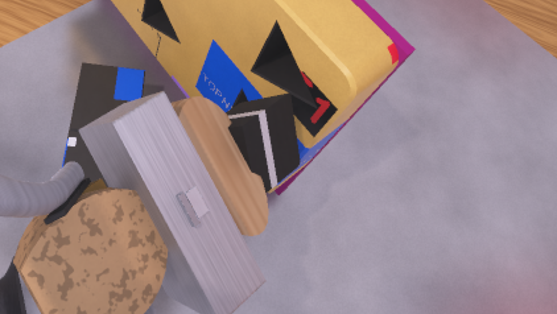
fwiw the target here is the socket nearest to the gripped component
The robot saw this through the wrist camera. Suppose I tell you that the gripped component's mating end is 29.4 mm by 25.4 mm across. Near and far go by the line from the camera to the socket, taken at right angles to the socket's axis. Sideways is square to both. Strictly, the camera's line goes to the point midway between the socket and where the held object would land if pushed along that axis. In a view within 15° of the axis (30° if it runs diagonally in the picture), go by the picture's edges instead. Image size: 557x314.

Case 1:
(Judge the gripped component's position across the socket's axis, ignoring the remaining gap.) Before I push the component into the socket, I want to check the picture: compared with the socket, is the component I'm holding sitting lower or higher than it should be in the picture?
lower

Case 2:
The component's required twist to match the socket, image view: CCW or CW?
CCW
